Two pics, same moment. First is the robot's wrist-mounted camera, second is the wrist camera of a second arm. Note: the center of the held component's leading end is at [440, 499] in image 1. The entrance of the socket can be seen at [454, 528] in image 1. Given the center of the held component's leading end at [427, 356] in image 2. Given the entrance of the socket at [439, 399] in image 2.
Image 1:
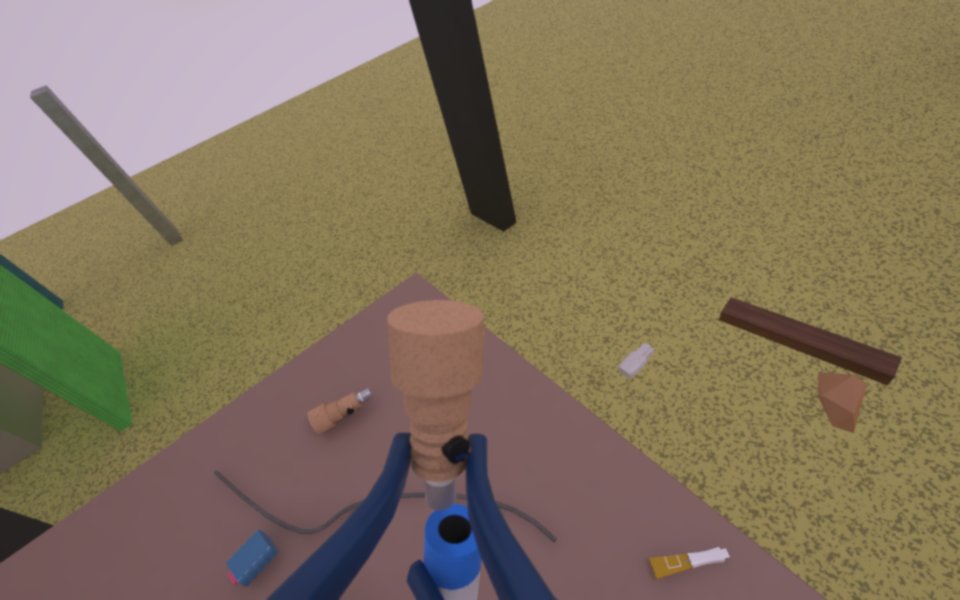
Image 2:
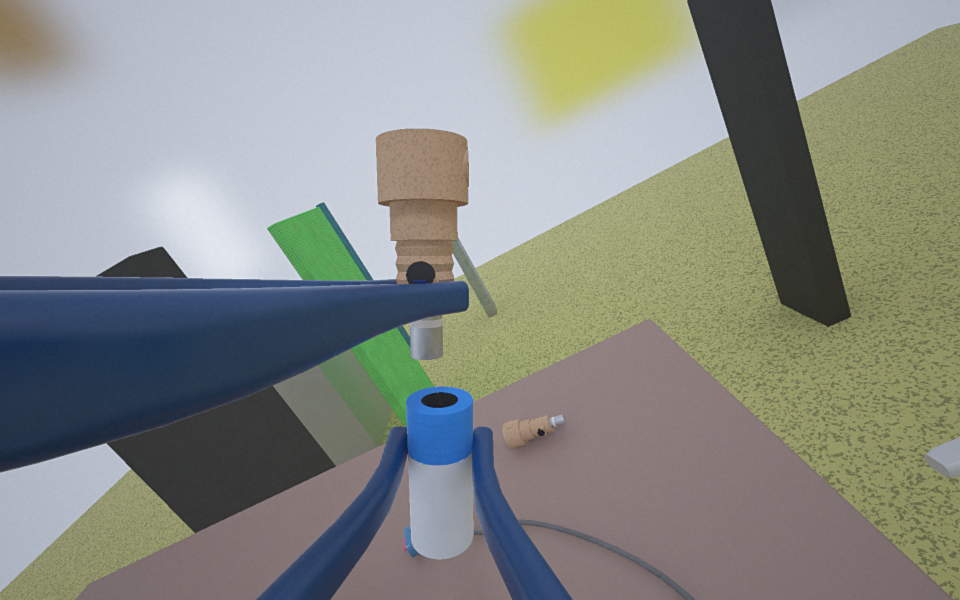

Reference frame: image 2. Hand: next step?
Tilt the held component's back end 6° to the near side, pivoting on its tip. Move the held component 3.7 mm right and 4.2 mm to the near side. Then push it straight in.
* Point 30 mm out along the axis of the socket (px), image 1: [459, 462]
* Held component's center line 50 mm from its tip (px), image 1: [437, 367]
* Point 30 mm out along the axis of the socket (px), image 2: [437, 307]
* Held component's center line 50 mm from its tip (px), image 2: [423, 197]
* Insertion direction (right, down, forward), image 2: [0.00, 0.98, 0.20]
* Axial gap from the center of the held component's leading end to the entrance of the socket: 13.2 mm
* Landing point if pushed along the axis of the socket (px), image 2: [428, 394]
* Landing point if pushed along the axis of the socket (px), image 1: [439, 526]
